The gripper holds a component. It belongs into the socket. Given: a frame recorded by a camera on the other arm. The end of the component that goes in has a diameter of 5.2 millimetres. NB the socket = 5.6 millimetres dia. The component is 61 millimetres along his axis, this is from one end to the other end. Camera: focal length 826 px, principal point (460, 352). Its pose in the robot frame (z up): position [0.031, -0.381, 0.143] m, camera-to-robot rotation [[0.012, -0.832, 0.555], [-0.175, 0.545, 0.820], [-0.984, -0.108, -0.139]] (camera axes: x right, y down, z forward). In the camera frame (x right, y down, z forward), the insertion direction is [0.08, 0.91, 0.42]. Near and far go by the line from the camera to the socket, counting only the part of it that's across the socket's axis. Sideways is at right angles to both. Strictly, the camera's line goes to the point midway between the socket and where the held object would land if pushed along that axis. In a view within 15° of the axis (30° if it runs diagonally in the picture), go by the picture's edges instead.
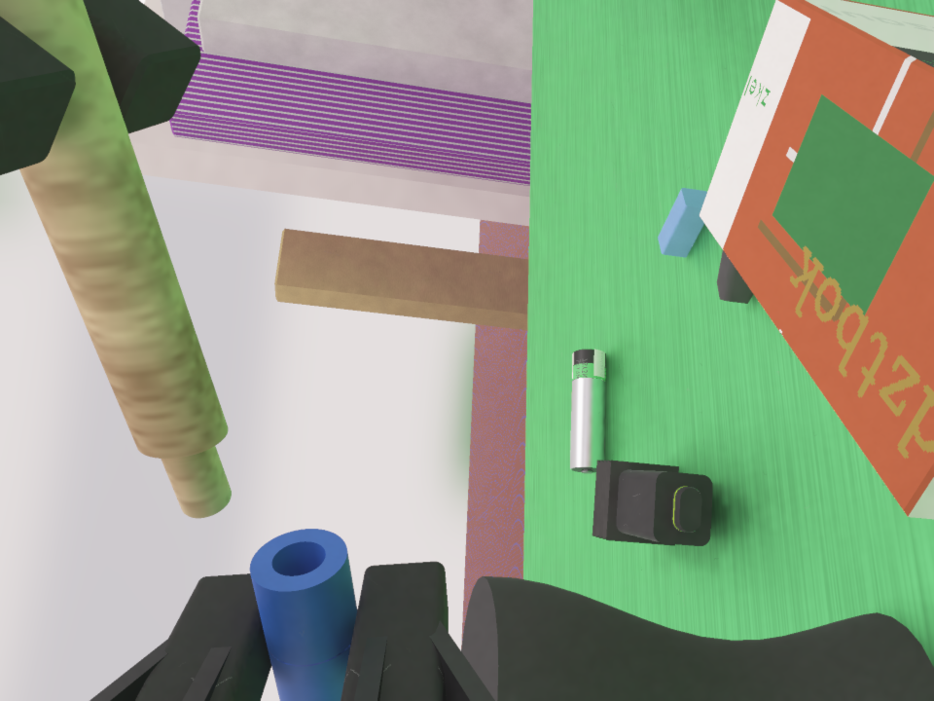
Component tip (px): (207, 501)
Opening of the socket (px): (298, 558)
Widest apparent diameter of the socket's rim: 55 px
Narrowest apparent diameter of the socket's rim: 32 px
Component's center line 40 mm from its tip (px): (63, 123)
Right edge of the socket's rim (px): (325, 550)
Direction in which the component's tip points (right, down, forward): [0.11, 0.83, 0.54]
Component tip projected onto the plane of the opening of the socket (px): (218, 547)
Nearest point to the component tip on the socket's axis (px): (289, 511)

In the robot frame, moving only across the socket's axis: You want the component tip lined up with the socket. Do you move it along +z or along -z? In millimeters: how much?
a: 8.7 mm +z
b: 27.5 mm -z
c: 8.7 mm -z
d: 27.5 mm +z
c

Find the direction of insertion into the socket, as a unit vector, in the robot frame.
[-0.52, 0.82, -0.23]

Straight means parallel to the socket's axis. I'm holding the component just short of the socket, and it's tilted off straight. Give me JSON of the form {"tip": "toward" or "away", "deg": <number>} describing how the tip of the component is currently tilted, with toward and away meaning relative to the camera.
{"tip": "away", "deg": 7}

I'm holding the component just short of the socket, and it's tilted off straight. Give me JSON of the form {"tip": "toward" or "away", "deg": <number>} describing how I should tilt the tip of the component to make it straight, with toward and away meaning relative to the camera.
{"tip": "toward", "deg": 7}

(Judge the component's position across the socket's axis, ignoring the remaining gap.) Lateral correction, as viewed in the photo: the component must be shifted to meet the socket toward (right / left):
Right

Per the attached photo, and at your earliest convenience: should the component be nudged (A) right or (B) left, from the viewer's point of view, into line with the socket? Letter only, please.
A

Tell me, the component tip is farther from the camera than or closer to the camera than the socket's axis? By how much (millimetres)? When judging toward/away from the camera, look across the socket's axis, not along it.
Farther, 5.7 mm

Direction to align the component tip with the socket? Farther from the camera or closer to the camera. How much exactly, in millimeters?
Closer, 5.7 mm

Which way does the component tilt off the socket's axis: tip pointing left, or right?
Right

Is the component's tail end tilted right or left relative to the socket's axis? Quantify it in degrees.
Left, 5°

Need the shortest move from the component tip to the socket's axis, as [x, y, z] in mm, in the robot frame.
[-1.8, -3.6, -8.7]
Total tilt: 9°
